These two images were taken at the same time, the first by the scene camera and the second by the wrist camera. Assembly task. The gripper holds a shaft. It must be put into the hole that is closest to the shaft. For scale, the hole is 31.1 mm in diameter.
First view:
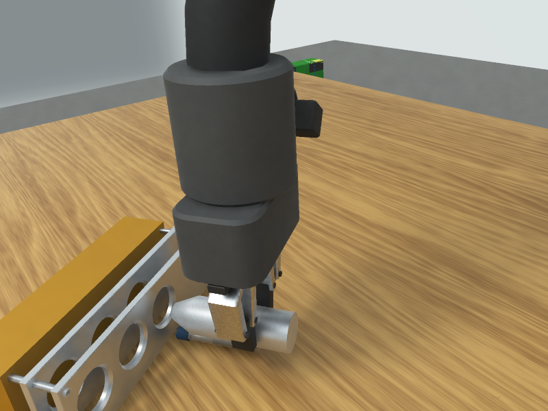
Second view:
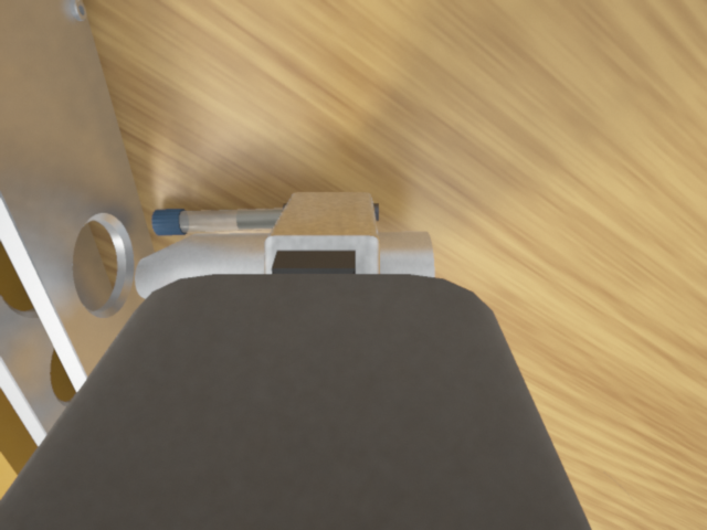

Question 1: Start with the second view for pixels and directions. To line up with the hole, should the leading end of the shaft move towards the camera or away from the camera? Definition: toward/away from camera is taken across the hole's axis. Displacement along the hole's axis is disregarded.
towards
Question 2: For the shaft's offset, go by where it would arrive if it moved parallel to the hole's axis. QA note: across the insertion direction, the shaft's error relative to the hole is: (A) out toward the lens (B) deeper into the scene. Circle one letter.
B
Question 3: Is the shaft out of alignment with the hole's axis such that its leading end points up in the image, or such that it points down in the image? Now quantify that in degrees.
1 degree down
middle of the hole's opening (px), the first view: x=164, y=306
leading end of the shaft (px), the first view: x=175, y=311
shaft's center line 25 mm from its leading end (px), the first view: x=204, y=316
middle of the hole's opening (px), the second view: x=107, y=265
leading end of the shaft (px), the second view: x=145, y=277
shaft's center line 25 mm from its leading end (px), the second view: x=219, y=277
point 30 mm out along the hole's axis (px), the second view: x=196, y=265
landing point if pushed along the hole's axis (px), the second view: x=108, y=277
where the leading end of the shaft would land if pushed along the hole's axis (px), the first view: x=161, y=308
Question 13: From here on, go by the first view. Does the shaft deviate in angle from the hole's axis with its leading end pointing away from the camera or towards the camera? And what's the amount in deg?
0 degrees
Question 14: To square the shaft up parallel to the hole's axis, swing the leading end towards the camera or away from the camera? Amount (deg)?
0 degrees
